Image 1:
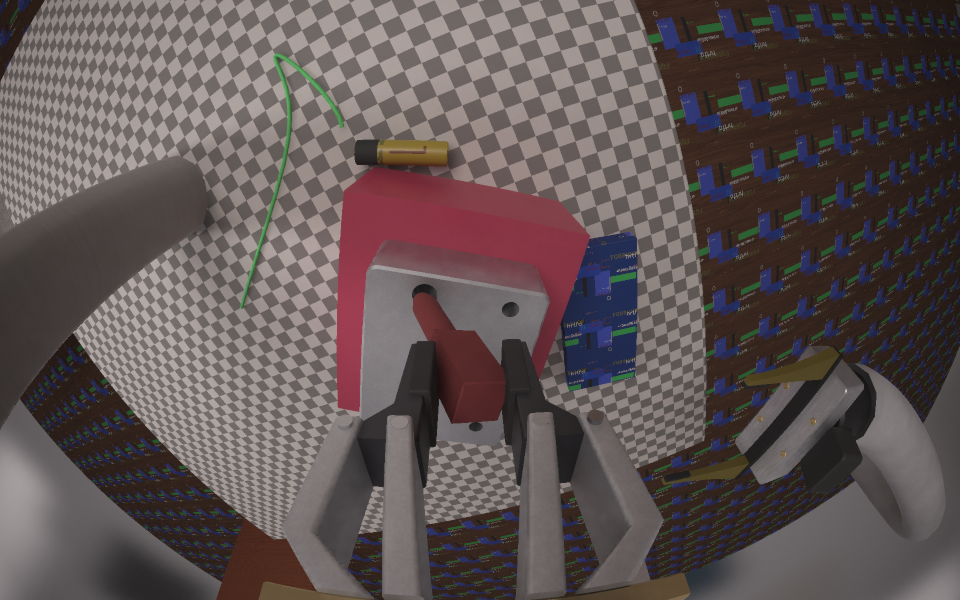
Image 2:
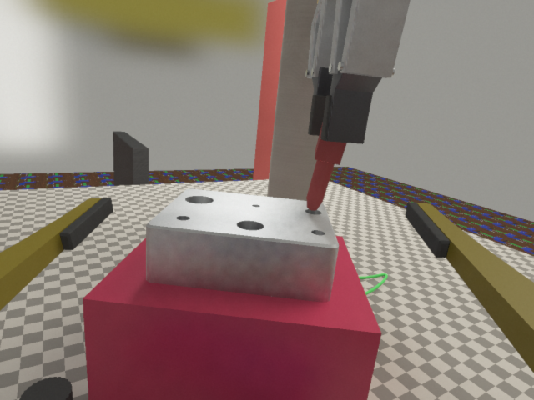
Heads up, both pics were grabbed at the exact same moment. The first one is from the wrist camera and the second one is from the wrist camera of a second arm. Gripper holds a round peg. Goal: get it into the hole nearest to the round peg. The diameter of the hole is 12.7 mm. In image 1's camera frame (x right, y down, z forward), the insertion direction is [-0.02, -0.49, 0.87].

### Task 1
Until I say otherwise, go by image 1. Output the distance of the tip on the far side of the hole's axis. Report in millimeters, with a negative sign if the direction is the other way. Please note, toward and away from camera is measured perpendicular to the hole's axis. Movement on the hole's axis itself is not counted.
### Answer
1
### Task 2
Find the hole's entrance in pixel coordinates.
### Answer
(424, 295)
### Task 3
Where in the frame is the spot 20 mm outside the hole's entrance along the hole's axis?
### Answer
(420, 316)
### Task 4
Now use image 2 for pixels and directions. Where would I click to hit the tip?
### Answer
(312, 207)
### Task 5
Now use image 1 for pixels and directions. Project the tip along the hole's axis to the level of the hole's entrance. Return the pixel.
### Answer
(422, 297)
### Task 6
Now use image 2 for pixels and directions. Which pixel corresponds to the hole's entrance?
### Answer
(313, 211)
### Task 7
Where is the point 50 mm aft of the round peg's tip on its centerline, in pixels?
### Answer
(329, 148)
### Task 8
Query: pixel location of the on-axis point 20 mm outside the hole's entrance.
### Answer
(316, 186)
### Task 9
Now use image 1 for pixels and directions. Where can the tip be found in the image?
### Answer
(421, 300)
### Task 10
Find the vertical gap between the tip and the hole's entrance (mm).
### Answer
3 mm
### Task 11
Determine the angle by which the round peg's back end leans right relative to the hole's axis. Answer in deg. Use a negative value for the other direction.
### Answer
19
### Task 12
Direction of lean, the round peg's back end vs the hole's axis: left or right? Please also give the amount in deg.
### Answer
Right, 19 deg
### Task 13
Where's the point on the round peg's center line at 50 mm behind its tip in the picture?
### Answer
(454, 357)
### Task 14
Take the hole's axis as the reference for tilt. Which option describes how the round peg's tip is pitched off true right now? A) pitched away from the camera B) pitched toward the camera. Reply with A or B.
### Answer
A
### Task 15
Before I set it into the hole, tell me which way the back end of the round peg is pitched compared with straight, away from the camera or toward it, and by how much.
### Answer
Toward the camera by 6°
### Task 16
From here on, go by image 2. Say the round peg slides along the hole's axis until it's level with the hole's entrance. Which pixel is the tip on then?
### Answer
(311, 211)
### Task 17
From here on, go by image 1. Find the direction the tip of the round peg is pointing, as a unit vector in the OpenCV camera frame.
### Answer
[-0.35, -0.43, 0.83]
